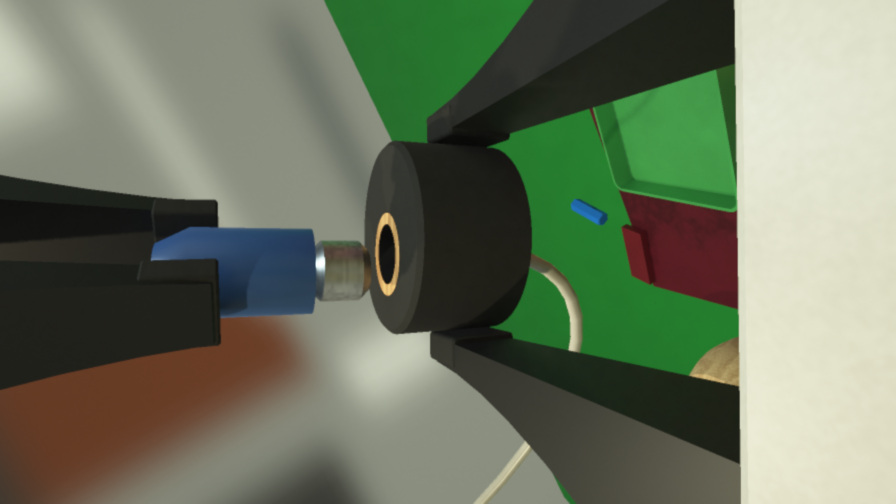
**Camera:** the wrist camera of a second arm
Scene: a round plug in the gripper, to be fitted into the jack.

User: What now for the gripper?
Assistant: Move the round plug 4.1 mm up in the image and 1.0 mm away from the camera. Then guide it straight in.
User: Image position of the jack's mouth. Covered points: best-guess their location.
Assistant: (386, 254)
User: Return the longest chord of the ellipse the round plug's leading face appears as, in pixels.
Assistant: 41
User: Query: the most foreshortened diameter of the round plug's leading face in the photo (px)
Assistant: 9
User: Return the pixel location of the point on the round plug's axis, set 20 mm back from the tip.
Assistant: (285, 271)
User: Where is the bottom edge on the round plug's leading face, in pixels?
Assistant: (366, 291)
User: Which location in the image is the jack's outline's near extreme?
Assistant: (395, 253)
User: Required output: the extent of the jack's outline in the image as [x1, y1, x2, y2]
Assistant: [378, 223, 395, 284]
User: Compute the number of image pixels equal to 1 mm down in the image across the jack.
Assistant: 3.8
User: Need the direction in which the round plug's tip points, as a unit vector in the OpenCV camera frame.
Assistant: [0.93, 0.00, 0.36]
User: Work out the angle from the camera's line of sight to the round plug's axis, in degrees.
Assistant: 78
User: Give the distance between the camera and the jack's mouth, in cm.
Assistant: 13.7 cm
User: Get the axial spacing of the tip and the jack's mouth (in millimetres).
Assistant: 5.7
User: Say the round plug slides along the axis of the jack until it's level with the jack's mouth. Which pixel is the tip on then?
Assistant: (388, 269)
